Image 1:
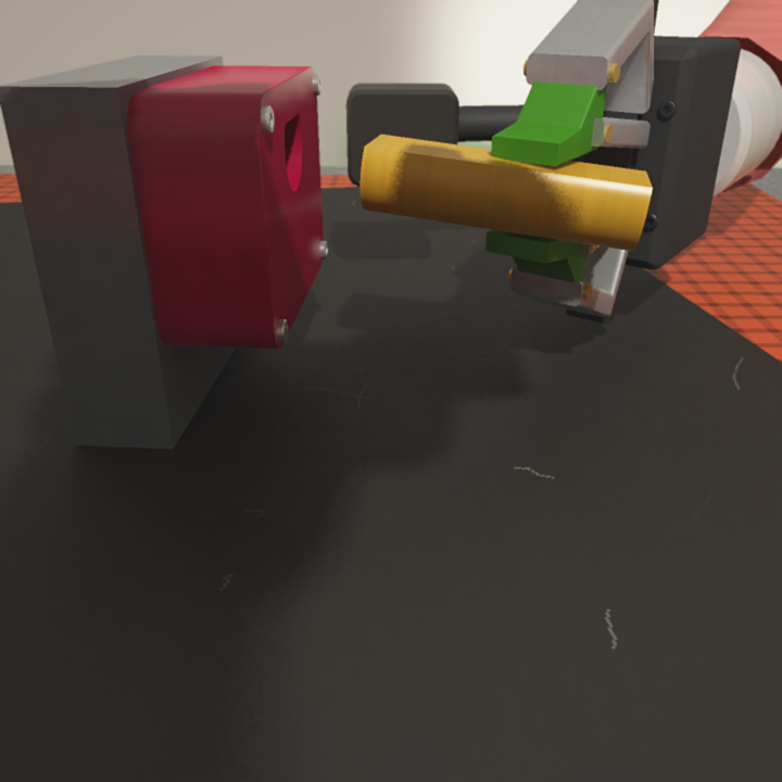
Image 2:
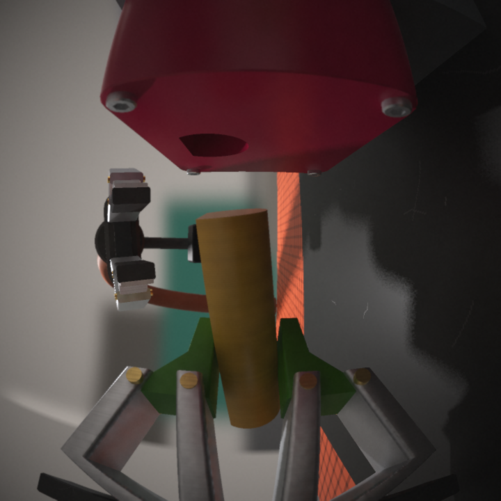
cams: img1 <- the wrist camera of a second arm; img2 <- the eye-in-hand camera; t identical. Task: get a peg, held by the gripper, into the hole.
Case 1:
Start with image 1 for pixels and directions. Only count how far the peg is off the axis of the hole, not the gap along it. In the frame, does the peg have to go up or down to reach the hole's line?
It has to go up in the frame.
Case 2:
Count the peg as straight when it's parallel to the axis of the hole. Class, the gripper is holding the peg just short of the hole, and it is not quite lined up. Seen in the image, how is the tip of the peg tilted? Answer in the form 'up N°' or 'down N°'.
up 6.9°
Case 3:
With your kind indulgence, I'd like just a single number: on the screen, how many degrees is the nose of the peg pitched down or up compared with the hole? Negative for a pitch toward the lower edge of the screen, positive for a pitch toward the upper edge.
+6.9°
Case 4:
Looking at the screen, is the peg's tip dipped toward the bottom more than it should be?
No
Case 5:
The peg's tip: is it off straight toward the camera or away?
Away, by 6.5°.
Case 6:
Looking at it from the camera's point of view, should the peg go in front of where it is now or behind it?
front
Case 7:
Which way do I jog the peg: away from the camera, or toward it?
toward
